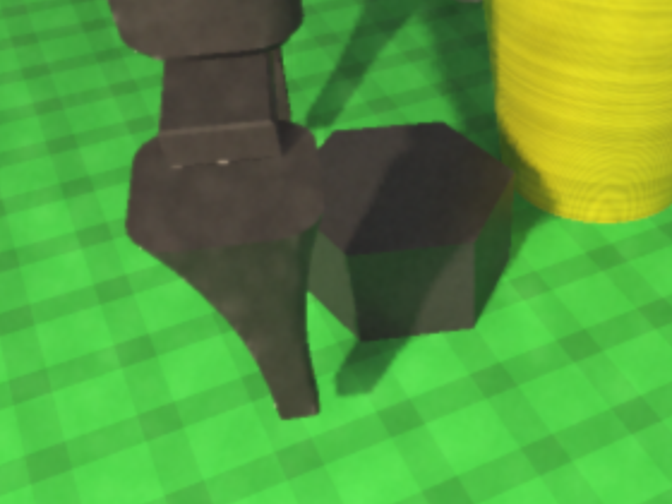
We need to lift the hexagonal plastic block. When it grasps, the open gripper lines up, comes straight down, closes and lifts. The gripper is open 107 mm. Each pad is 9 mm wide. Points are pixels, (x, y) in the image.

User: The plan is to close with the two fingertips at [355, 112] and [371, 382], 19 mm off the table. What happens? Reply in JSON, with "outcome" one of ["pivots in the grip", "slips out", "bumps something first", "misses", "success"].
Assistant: {"outcome": "success"}
